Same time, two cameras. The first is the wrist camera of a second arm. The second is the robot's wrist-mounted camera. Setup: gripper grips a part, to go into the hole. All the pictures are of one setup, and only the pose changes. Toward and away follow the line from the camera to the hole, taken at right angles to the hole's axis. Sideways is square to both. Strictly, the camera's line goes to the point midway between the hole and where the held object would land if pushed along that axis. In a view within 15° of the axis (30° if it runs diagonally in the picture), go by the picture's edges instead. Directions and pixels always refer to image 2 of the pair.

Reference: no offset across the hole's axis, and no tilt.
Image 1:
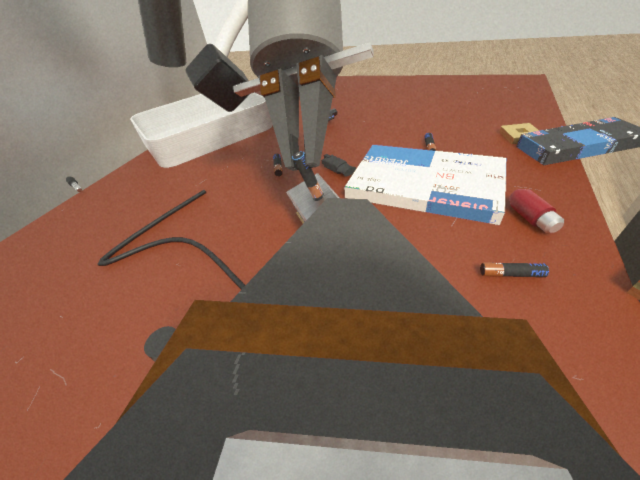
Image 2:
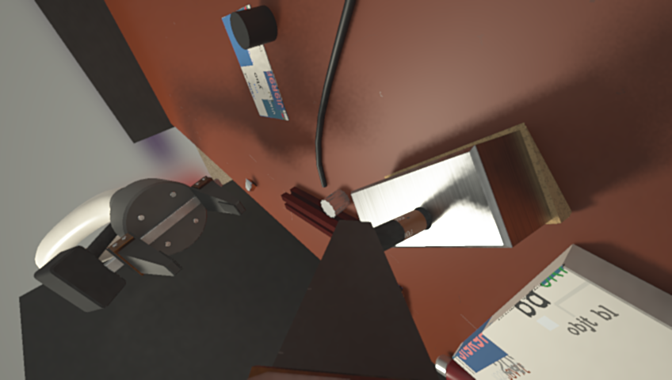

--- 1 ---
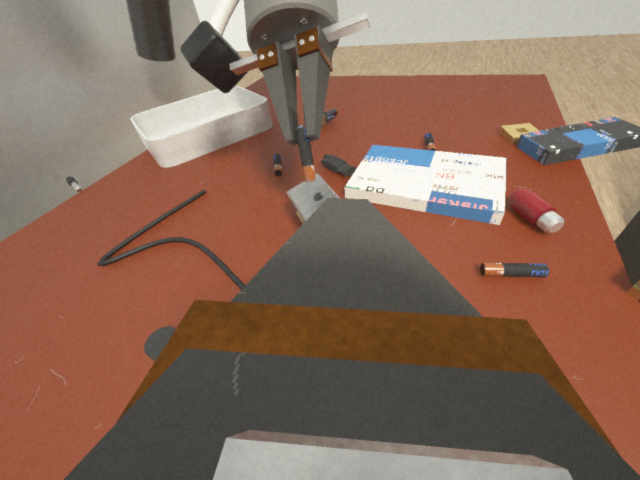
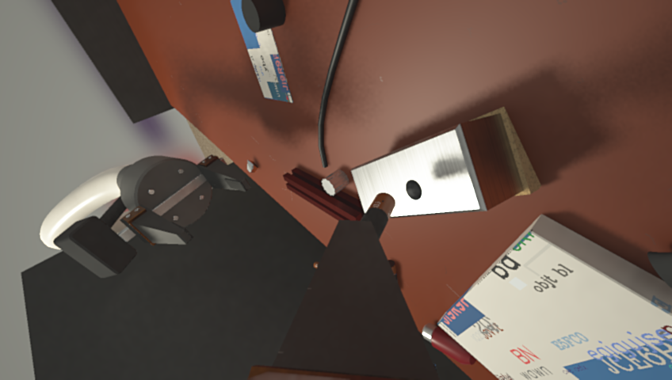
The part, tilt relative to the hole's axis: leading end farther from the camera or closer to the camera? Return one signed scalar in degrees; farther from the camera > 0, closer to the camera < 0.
21.7

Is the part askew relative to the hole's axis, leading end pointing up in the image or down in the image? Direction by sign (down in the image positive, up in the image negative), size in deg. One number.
-22.7

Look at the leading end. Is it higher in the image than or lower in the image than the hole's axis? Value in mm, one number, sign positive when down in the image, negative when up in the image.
0.0

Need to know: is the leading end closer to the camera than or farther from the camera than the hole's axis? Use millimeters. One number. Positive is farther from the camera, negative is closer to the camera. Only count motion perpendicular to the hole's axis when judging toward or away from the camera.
0.0
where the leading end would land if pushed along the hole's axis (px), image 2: [413, 190]

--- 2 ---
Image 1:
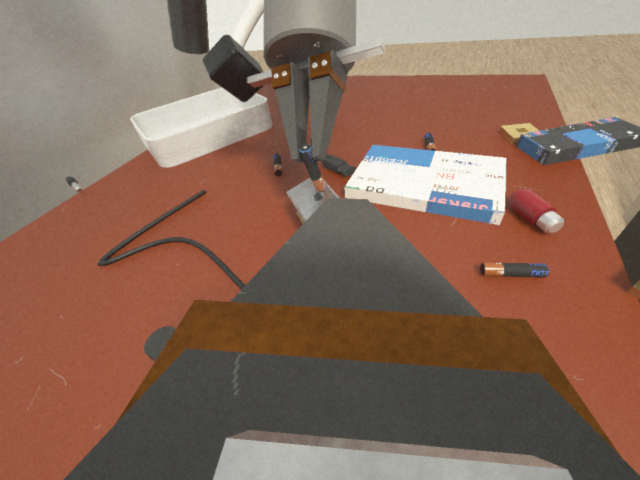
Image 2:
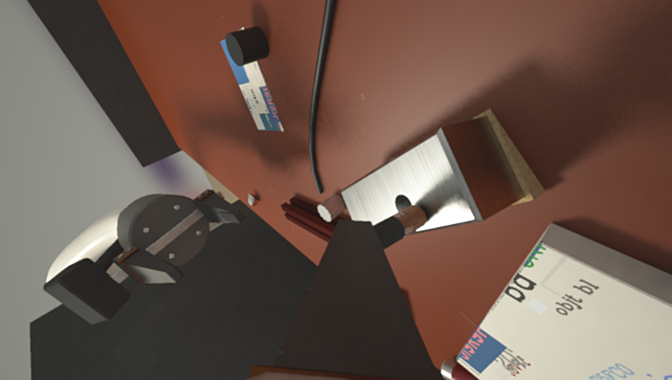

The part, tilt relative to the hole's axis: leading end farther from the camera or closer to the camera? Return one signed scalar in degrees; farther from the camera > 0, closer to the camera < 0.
-2.1

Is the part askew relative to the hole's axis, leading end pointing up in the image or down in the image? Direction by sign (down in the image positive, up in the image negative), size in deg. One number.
-3.5

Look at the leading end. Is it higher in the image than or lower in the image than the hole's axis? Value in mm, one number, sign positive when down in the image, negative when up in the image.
6.5

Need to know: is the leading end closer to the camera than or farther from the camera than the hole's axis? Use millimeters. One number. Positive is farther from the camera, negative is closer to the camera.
-7.1
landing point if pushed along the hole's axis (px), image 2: [419, 214]

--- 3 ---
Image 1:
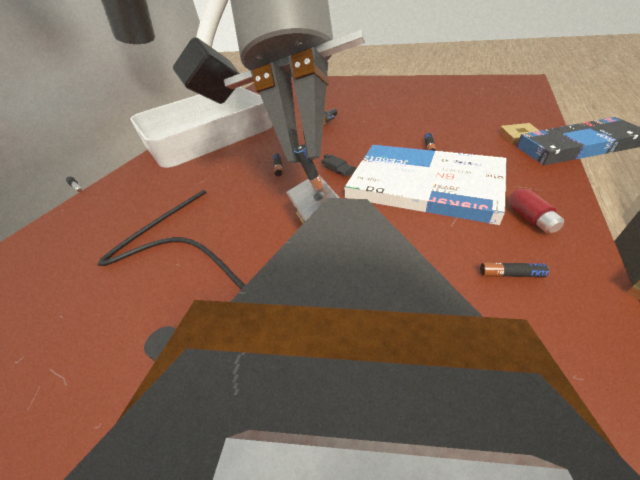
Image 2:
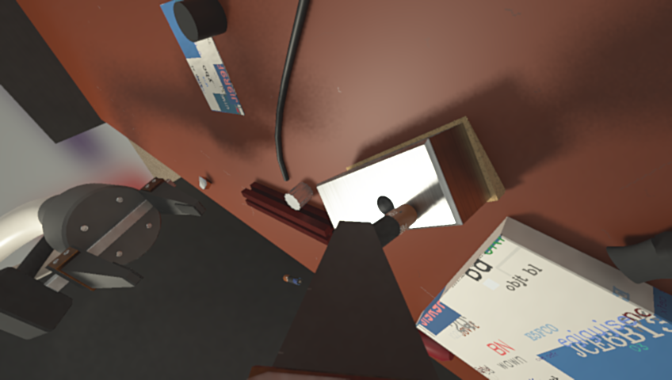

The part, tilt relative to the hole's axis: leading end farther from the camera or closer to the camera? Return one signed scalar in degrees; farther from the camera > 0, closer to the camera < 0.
0.1

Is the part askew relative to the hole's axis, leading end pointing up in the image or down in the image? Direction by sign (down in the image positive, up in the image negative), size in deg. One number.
0.0

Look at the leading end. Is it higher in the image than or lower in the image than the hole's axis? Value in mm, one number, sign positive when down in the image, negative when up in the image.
8.9

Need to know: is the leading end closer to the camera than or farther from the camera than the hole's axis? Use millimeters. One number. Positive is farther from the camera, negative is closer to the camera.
-9.4
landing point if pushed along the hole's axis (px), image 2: [408, 213]

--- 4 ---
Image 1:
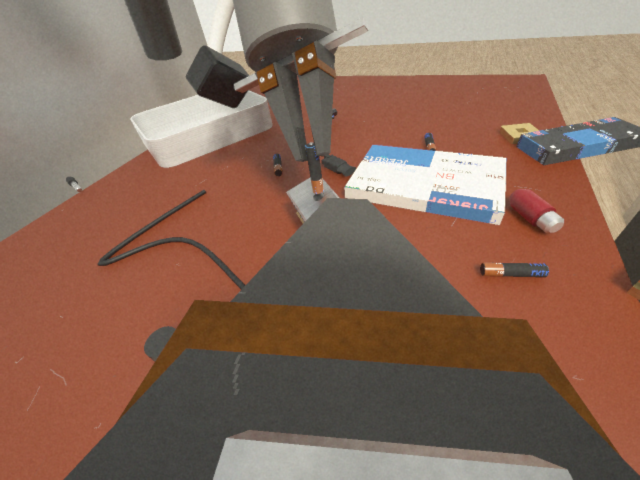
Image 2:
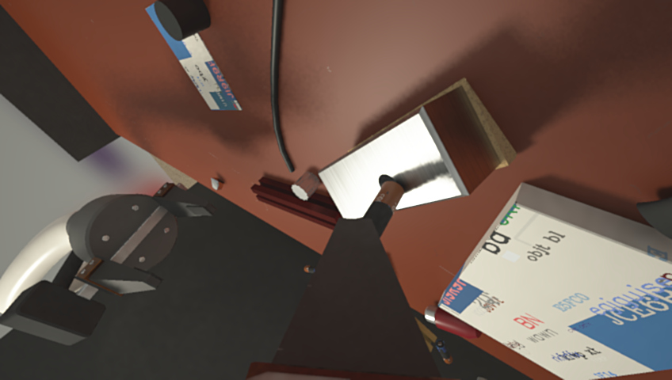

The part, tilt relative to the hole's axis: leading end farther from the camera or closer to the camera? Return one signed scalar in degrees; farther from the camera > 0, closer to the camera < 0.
1.5

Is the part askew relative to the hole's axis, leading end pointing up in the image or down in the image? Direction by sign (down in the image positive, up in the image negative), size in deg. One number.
-16.8

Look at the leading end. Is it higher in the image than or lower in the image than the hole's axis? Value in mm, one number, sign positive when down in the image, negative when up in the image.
3.4

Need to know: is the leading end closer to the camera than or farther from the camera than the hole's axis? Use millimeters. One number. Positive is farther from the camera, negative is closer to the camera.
-3.4
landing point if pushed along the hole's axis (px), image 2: [396, 187]

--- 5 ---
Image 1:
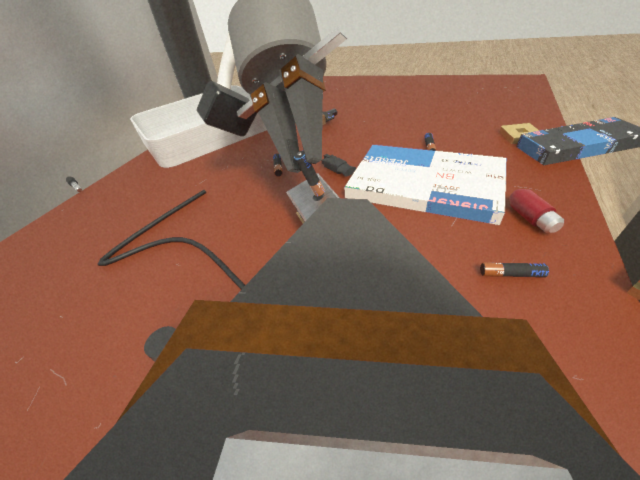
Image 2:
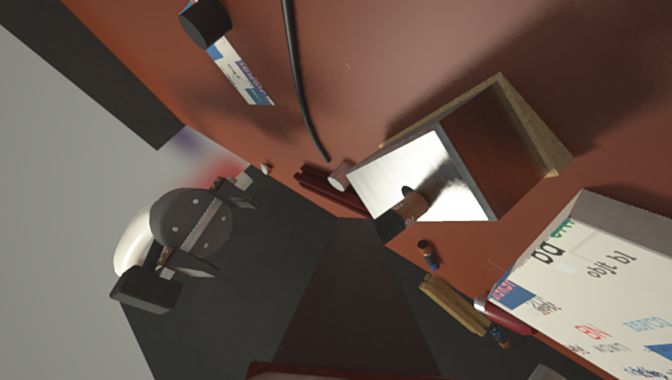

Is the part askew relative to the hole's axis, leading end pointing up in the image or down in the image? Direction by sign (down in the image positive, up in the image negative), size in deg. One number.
1.8

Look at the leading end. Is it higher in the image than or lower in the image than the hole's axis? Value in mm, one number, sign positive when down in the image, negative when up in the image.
4.2

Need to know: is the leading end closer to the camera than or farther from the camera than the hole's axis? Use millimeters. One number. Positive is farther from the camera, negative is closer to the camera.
-2.8
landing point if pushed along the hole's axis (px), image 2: [420, 201]
